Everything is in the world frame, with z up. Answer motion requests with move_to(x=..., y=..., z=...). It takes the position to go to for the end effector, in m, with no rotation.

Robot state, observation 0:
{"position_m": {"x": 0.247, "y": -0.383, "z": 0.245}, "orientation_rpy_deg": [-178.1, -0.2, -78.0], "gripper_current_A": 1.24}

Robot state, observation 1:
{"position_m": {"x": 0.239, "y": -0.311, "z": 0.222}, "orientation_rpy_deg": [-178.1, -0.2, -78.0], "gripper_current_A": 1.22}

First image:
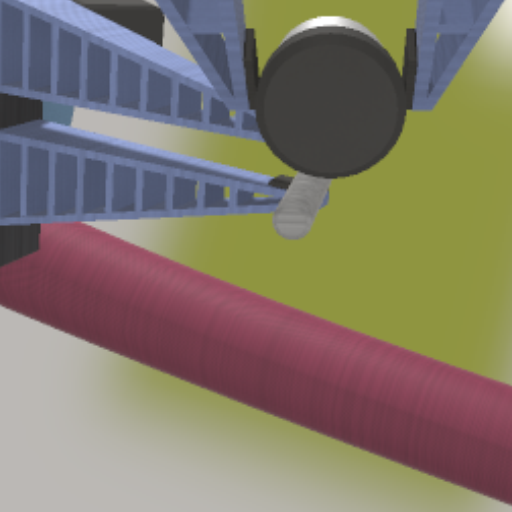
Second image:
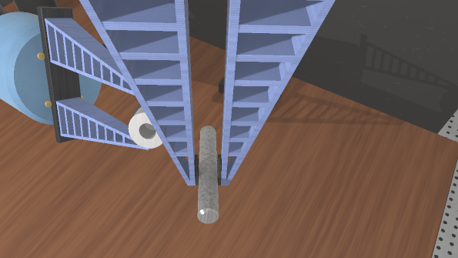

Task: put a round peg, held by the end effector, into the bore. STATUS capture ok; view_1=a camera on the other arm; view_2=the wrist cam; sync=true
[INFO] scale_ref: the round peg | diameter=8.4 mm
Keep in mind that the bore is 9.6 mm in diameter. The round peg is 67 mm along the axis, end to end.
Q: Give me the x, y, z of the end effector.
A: {"x": 0.239, "y": -0.311, "z": 0.222}

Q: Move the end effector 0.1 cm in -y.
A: move_to(x=0.239, y=-0.312, z=0.222)

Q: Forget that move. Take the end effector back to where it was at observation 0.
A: move_to(x=0.247, y=-0.383, z=0.245)
